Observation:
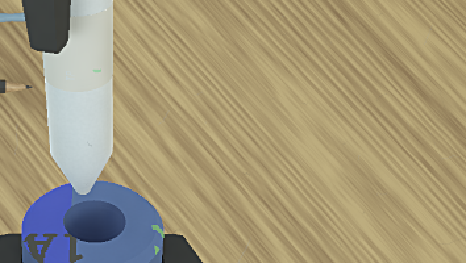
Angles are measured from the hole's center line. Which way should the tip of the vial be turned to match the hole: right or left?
Left
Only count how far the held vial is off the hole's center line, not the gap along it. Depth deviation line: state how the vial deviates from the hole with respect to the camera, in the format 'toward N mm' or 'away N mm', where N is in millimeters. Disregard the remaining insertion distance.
away 3.9 mm
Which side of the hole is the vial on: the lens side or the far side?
the far side
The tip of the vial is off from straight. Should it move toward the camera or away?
toward
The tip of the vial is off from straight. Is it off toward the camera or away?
away
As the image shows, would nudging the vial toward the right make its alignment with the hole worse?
No
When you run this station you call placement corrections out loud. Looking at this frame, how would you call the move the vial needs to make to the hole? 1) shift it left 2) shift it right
2
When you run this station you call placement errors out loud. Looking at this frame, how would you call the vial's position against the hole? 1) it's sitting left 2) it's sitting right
1
